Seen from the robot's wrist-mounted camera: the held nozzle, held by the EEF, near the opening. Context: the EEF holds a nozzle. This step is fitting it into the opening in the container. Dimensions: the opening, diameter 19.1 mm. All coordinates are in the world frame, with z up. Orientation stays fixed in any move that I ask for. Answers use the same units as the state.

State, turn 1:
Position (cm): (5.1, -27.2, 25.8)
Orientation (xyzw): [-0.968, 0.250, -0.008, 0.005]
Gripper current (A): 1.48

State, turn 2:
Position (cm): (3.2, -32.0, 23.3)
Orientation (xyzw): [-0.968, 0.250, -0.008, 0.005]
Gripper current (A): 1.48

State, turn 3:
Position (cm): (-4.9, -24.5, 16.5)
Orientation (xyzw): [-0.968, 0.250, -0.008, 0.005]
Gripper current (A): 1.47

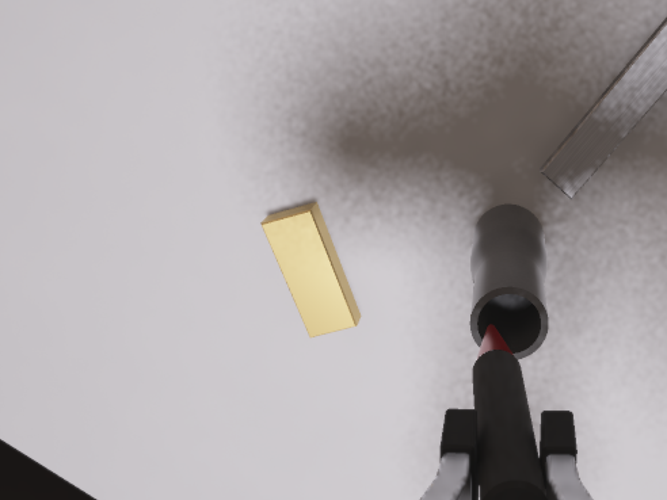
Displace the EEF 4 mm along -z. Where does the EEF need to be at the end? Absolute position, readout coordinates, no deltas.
(-4.9, -24.5, 16.1)

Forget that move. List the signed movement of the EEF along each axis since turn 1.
(-10.0, 2.7, -9.3)
